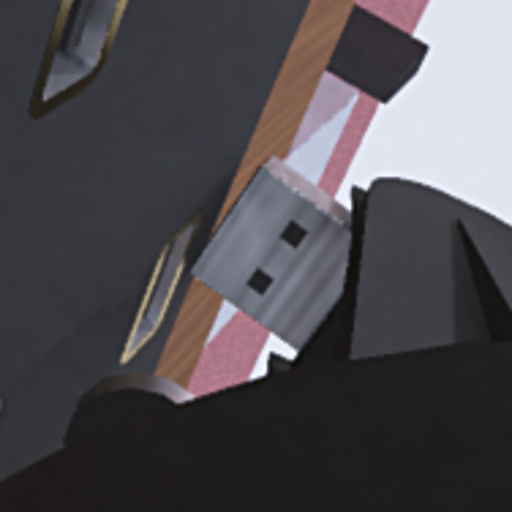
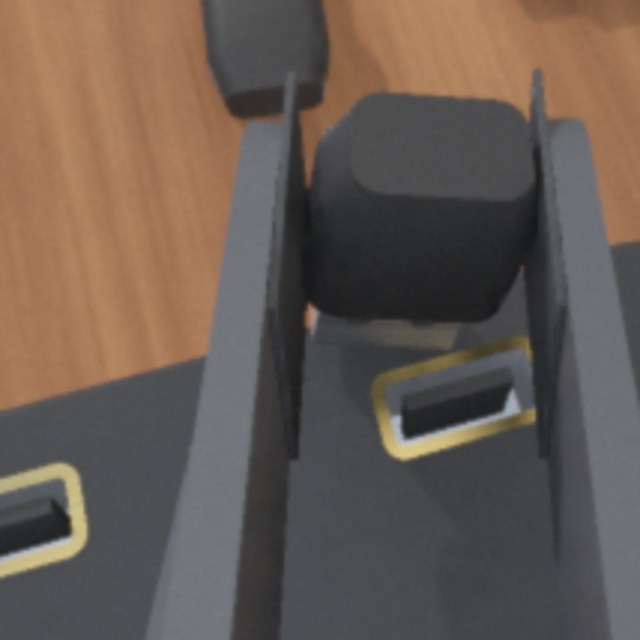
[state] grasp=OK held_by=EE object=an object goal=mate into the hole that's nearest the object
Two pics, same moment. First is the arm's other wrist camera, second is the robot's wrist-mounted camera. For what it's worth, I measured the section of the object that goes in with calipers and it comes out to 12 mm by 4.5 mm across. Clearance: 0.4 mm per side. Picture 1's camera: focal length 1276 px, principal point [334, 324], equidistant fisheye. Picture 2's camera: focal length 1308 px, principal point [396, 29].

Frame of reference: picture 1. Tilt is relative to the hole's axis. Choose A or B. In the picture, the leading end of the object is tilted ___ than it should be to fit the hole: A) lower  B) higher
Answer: B

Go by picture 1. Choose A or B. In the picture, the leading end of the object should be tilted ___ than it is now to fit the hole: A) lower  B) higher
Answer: A

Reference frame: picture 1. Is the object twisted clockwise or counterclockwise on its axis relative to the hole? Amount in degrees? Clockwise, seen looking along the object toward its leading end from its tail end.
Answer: Clockwise, 16°

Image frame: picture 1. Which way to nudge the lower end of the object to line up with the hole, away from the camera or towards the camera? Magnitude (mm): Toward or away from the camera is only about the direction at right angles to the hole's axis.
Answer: Towards, 3 mm

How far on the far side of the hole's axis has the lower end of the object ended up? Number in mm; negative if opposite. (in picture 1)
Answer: +3

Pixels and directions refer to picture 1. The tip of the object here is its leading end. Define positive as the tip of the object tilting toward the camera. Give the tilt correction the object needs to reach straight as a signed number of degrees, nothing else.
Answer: -7

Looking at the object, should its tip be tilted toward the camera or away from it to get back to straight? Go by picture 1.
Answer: away

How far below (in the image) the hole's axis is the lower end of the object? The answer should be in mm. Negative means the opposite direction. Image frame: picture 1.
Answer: -9

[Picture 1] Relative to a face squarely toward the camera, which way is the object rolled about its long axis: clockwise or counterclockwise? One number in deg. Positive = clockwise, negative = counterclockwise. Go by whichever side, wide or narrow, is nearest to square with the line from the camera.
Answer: -20
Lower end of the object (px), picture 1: [229, 212]
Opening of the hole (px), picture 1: [161, 288]
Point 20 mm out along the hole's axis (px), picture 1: [362, 412]
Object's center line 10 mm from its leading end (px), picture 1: [322, 280]
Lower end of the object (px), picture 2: [381, 322]
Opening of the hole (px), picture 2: [462, 396]
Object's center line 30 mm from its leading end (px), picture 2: [441, 147]
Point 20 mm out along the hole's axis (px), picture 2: [480, 323]
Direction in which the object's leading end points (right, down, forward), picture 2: [-0.14, 0.57, 0.81]
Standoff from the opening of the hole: 1 mm
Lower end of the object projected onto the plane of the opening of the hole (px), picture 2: [381, 326]
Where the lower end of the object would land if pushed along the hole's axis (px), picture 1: [219, 206]
